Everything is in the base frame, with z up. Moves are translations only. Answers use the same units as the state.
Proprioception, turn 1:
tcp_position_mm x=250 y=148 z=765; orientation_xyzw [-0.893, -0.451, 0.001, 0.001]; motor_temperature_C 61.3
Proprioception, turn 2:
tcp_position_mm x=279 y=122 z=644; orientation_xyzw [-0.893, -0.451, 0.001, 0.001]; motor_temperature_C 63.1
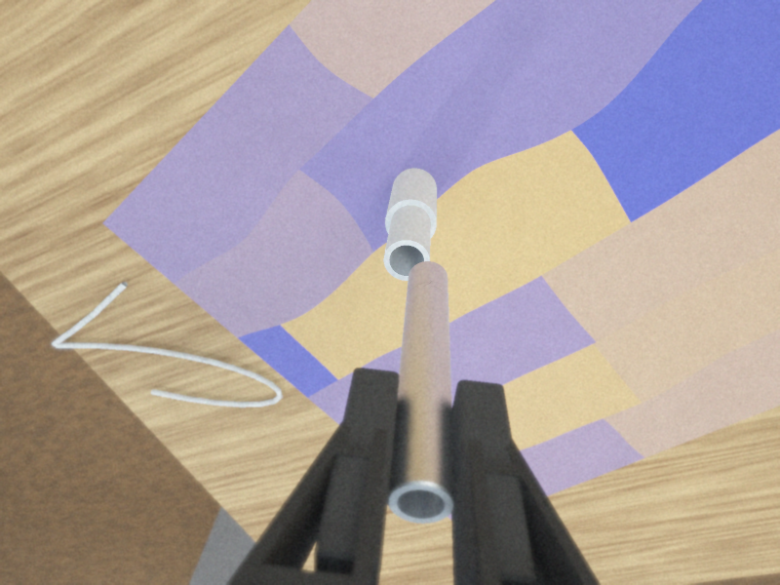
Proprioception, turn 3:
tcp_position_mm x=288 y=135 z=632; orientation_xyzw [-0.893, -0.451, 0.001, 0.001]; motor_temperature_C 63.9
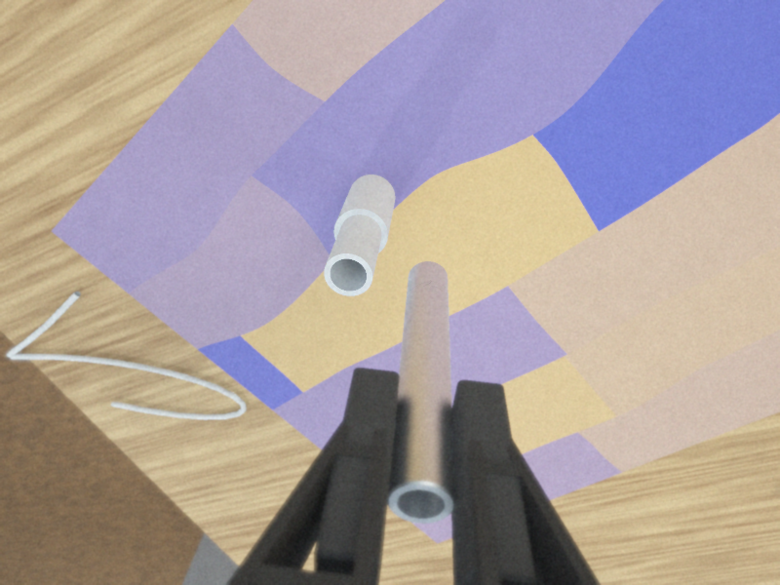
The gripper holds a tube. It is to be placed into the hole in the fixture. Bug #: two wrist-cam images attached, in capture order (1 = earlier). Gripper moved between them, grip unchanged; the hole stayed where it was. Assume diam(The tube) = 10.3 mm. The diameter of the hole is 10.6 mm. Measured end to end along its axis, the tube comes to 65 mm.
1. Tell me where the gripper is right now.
x=288 y=135 z=632
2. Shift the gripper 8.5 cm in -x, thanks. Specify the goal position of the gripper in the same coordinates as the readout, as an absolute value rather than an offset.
x=203 y=135 z=632
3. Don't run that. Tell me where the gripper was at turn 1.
x=250 y=148 z=765
